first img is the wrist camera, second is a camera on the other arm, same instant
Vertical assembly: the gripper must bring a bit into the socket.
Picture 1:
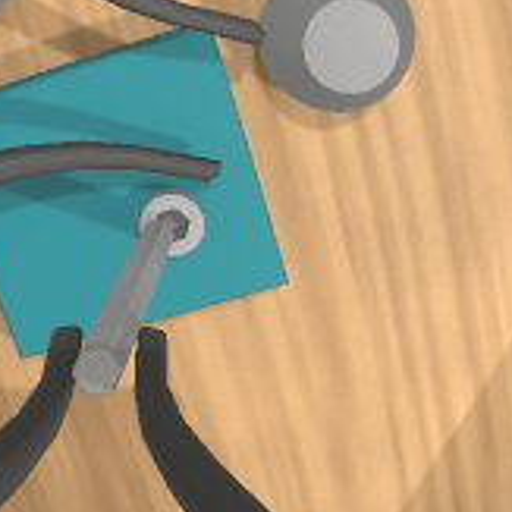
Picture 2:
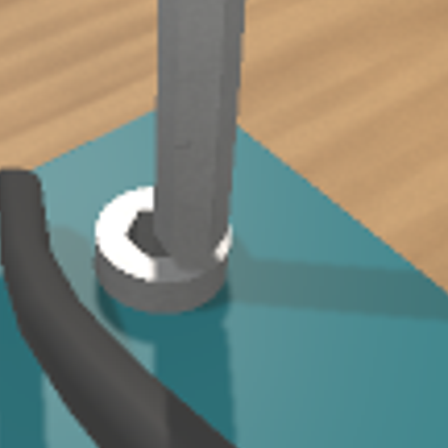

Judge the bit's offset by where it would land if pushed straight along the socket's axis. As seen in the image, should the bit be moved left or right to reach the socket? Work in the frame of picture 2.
Left
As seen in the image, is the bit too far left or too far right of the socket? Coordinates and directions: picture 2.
Too far right
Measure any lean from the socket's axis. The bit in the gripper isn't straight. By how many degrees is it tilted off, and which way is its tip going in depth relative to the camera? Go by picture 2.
7°, tip away from the camera
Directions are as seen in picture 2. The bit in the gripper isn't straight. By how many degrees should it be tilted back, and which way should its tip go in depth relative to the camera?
7°, tip toward the camera
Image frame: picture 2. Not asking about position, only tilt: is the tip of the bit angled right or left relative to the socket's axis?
right
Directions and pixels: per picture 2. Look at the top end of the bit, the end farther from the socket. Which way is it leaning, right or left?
Left
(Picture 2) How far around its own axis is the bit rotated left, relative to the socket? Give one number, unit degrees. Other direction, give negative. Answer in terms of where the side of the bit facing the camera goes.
12
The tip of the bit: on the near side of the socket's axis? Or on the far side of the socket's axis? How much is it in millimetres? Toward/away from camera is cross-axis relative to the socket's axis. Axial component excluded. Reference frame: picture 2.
2 mm to the near side
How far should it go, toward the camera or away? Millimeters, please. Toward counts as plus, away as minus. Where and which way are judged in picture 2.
-2 mm
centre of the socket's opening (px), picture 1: [171, 225]
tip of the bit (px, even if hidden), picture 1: [157, 235]
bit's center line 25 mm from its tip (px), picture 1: [142, 268]
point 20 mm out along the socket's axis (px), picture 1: [171, 259]
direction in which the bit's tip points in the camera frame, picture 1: [0.14, -0.29, 0.95]
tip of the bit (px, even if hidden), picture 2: [190, 235]
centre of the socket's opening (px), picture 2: [163, 232]
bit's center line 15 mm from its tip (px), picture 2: [196, 131]
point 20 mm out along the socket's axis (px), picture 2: [177, 75]
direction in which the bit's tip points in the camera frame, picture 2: [0.11, 0.70, 0.70]
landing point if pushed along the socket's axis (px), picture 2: [188, 248]
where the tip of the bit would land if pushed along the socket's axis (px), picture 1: [157, 232]
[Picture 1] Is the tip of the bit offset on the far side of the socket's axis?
yes
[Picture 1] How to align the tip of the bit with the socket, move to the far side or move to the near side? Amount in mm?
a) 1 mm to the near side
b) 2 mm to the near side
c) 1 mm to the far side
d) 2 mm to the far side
b
